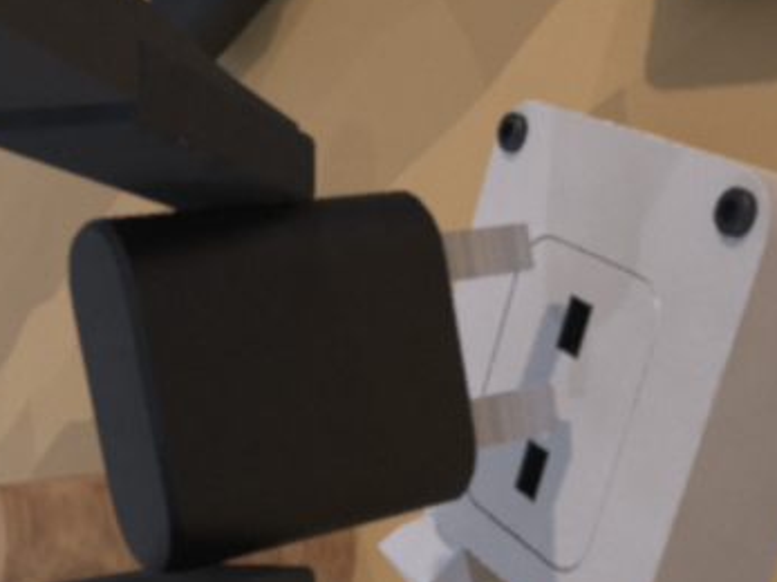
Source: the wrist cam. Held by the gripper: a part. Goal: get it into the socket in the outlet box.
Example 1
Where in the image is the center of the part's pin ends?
(537, 327)

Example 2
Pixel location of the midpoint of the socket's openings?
(552, 399)

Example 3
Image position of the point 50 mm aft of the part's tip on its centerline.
(188, 390)

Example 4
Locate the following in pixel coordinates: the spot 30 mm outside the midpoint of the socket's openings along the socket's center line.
(368, 379)

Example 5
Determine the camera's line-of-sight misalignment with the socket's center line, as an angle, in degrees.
53 degrees

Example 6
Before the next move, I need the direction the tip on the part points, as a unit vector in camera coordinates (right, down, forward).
[0.79, -0.20, 0.58]

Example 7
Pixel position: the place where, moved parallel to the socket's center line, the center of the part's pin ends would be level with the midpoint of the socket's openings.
(578, 333)

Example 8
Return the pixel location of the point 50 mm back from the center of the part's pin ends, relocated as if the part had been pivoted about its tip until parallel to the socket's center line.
(184, 273)

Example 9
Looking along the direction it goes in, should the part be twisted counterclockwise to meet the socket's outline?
No.

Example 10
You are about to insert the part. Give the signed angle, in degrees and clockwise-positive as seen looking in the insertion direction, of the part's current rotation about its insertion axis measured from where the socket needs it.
-22°

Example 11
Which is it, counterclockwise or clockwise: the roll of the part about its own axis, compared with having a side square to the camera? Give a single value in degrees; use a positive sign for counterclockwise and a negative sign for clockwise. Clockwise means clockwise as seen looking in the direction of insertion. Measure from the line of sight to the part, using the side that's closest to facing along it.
-2

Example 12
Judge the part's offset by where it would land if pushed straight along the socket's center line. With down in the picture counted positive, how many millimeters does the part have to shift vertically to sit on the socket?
9.7 mm

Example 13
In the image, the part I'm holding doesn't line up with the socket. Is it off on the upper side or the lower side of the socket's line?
upper

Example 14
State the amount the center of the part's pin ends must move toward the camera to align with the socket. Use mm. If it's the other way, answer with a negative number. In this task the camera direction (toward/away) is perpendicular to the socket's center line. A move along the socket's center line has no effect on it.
-3.9

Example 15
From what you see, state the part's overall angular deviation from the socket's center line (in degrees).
15 degrees
